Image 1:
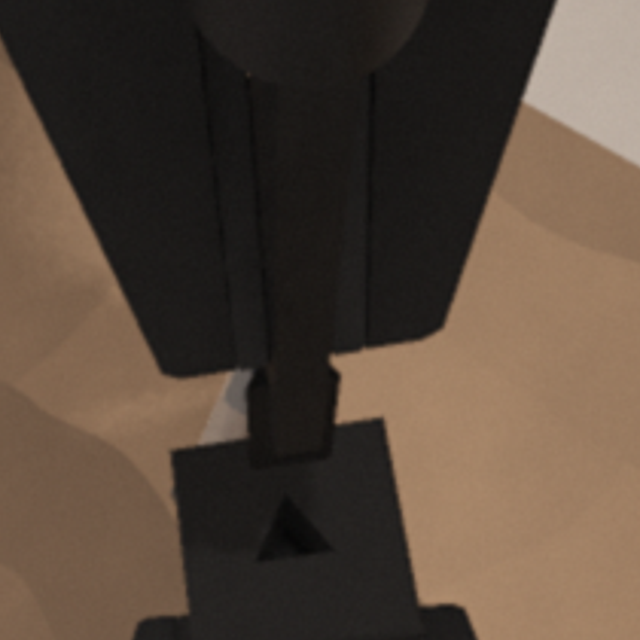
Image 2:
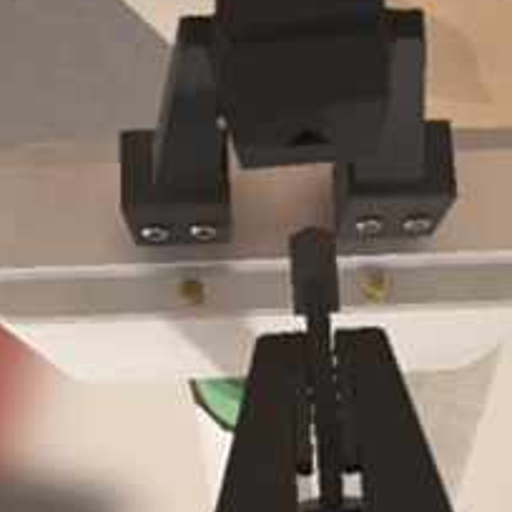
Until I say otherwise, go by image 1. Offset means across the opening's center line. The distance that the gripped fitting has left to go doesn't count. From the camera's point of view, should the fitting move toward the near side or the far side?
Toward the near side.
